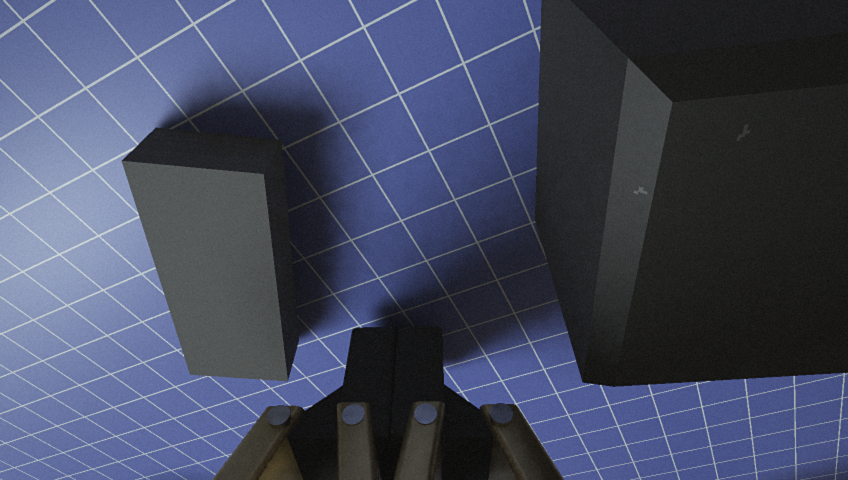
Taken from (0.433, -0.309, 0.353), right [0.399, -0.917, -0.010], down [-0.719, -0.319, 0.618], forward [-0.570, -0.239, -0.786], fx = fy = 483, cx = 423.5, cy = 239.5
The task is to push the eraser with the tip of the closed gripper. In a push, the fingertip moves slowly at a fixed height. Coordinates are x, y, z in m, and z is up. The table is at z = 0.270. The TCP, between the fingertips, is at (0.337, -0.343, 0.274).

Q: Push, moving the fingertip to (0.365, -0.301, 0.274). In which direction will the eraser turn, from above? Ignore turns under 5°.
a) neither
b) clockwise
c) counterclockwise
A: c

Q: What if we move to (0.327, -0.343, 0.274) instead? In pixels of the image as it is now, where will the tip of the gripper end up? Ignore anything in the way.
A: (385, 380)

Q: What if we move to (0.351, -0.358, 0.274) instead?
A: (477, 343)

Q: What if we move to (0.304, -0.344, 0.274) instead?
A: (361, 423)

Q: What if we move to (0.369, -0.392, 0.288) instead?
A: (655, 384)

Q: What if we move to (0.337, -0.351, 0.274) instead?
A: (428, 365)
